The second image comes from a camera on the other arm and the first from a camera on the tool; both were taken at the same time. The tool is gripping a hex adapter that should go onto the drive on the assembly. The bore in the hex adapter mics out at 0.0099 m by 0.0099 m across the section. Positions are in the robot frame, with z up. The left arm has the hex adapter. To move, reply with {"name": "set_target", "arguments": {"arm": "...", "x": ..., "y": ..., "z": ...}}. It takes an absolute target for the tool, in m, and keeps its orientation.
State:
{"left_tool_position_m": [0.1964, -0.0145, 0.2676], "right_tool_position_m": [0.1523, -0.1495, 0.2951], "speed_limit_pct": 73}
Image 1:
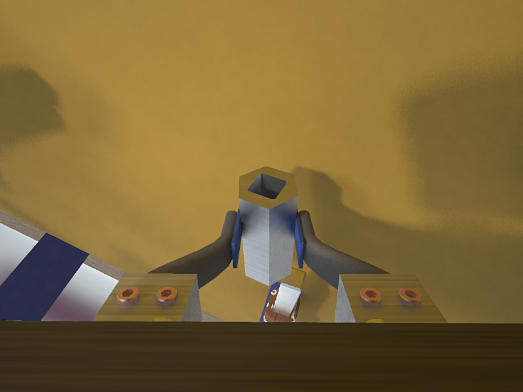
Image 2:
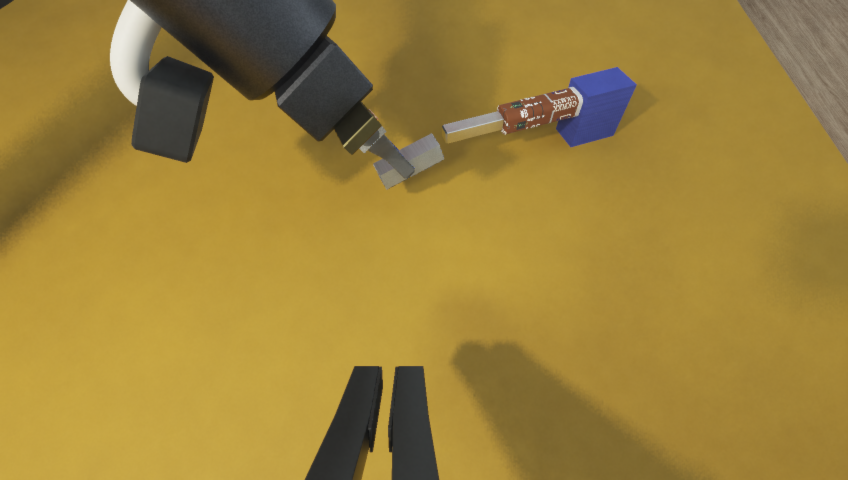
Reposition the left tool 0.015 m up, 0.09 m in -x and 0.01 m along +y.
{"name": "set_target", "arguments": {"arm": "left", "x": 0.1064, "y": -0.0045, "z": 0.2826}}

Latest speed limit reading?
73%
